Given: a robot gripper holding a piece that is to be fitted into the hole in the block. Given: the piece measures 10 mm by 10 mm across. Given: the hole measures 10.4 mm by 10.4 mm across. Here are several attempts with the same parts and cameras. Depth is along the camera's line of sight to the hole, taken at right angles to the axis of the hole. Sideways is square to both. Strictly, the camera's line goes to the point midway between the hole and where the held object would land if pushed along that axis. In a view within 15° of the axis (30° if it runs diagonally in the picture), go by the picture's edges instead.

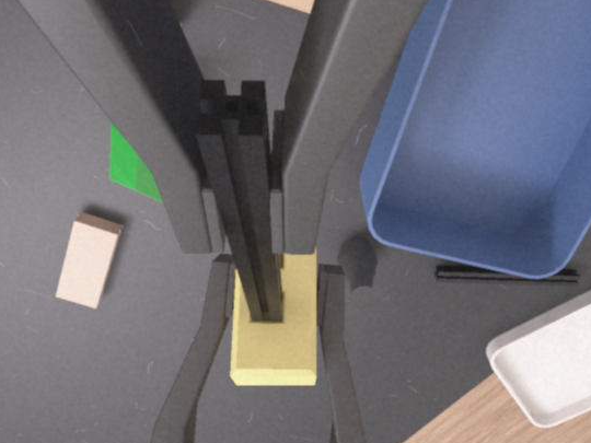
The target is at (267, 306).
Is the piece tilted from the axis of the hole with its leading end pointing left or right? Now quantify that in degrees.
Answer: 0 degrees

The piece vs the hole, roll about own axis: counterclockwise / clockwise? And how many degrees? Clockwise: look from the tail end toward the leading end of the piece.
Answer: 0 degrees

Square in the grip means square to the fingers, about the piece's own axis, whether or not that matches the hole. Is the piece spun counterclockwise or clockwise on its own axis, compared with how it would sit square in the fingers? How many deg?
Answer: 0 degrees

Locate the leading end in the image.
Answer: (267, 305)

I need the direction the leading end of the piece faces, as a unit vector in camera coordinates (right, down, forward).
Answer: [-0.02, 0.38, 0.92]

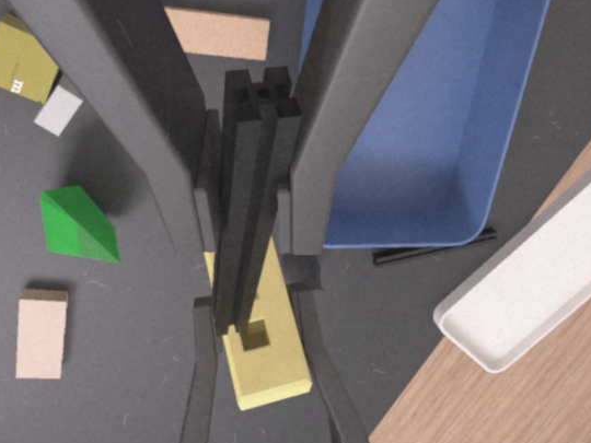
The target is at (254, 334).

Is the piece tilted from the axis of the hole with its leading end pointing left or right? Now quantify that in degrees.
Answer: Left, 7 degrees

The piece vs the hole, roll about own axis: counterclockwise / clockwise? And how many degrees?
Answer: Clockwise, 1 degree

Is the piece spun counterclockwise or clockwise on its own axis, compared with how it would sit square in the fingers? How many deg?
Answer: Counterclockwise, 15 degrees

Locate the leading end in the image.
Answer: (228, 319)

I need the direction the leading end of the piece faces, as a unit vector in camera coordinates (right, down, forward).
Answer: [-0.17, 0.44, 0.88]

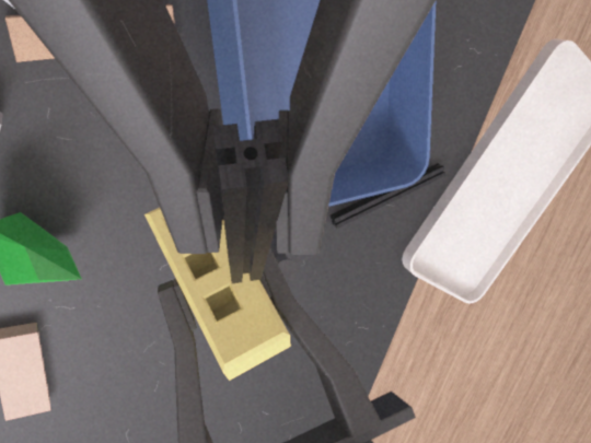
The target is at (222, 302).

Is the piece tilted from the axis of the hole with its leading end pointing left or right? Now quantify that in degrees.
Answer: Left, 2 degrees

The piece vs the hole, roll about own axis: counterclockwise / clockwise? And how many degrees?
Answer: Clockwise, 19 degrees

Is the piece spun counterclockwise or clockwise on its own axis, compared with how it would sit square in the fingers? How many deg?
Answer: Counterclockwise, 10 degrees

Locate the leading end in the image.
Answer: (244, 267)

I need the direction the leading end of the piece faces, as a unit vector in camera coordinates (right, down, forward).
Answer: [-0.12, 0.21, 0.97]

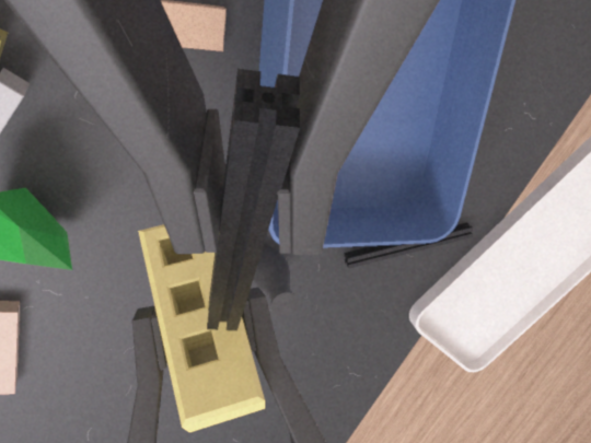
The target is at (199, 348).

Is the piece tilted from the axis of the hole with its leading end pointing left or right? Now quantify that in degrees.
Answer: Left, 7 degrees

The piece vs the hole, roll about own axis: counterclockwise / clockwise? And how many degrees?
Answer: Clockwise, 18 degrees

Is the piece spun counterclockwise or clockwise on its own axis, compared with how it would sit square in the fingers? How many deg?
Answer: 0 degrees

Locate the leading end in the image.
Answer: (222, 315)

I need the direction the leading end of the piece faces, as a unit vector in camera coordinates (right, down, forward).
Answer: [-0.20, 0.42, 0.88]

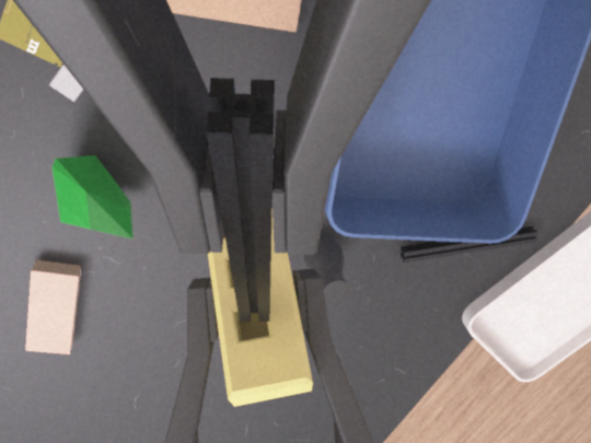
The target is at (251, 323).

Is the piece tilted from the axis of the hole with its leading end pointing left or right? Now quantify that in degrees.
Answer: Left, 3 degrees

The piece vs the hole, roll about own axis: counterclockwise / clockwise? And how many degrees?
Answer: Clockwise, 11 degrees

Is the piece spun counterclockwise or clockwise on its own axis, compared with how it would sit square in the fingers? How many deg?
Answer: Counterclockwise, 1 degree

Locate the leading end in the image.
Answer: (255, 306)

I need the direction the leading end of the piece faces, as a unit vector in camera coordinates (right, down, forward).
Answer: [-0.07, 0.39, 0.92]
